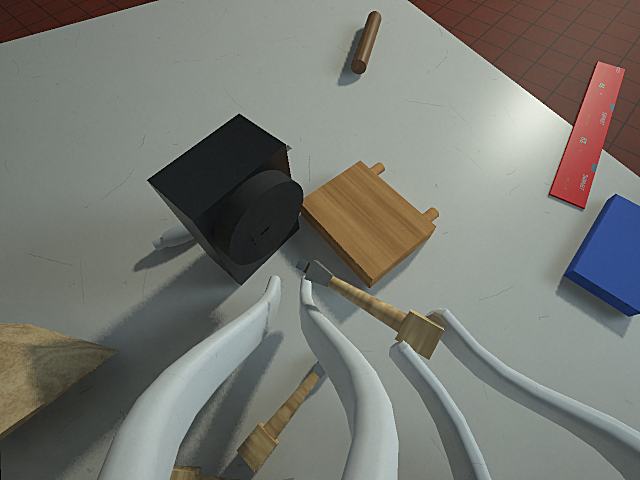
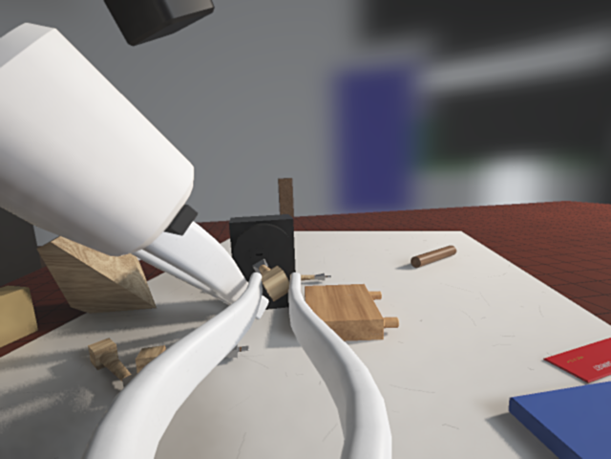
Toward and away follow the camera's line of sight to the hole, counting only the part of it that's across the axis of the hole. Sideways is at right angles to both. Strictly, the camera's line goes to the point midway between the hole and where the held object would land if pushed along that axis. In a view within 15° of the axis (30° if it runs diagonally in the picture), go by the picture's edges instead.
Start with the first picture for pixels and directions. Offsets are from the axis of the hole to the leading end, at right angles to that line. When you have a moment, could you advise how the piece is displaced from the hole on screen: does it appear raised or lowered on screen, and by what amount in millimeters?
Lowered, 1.5 mm
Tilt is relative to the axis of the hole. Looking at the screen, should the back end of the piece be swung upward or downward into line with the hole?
downward
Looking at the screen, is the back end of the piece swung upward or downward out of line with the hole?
upward
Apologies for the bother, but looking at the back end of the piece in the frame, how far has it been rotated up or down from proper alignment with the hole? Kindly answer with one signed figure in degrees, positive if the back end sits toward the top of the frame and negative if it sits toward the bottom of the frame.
+8°
